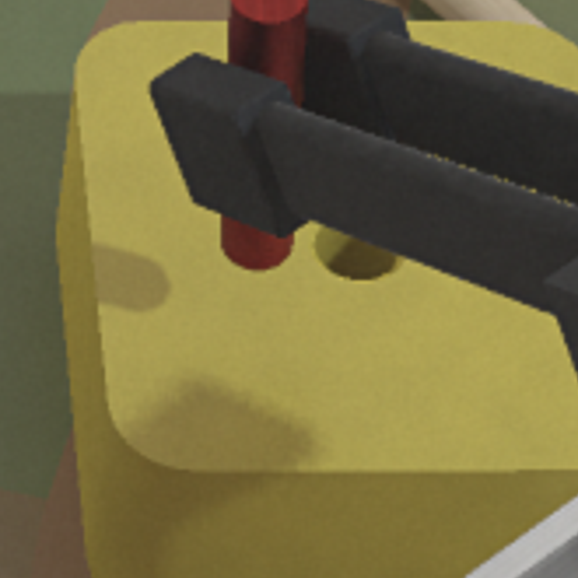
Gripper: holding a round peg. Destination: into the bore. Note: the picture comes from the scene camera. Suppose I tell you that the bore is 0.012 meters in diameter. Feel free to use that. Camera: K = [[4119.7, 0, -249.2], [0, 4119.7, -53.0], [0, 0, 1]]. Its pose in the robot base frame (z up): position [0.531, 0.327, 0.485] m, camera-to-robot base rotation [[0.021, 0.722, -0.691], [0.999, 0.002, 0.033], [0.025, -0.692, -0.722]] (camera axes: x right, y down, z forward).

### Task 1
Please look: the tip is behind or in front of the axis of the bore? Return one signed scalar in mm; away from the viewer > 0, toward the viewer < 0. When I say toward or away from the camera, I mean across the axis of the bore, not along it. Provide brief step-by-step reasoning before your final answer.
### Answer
Tip at (256, 241), bore at (357, 242)
Gap along the axis ≈ 17.1 mm
Pushed straight in, it lands at (242, 319)
Its miss has a component of 98.0 px toward the viewer
Scale that way ≈ 5.44 px/mm
Offset = 98.0 / 5.44 = 18.0 mm
Answer: -18.0
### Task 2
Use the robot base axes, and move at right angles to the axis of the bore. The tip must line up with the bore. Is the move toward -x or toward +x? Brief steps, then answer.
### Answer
Move to the right ≈ 13.6 mm, along [0.26, 0.97, 0.00]
Move away from the viewer ≈ 18.0 mm, along [-0.97, 0.26, 0.00]
x: 13.6 × 0.26 + 18.0 × -0.97 = -13.9 mm
Answer: -x
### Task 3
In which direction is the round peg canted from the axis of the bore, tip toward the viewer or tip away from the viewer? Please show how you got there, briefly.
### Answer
If it were straight, the round peg would be seen about 40° from end-on
It's seen about 35° from end-on
Its upper end leans 40 - 35 = 5° toward the viewer, so its tip points away from the viewer
Answer: Away
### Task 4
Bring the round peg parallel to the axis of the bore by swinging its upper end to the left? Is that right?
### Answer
No
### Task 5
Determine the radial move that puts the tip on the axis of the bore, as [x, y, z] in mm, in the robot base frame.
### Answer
[-13.9, 17.8, 0.0]
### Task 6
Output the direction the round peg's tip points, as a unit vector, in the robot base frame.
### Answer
[-0.07, 0.09, -0.99]
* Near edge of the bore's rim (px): (351, 274)
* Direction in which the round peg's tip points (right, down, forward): [0.07, 0.63, 0.77]
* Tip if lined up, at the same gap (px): (373, 163)
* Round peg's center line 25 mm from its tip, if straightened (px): (278, 120)
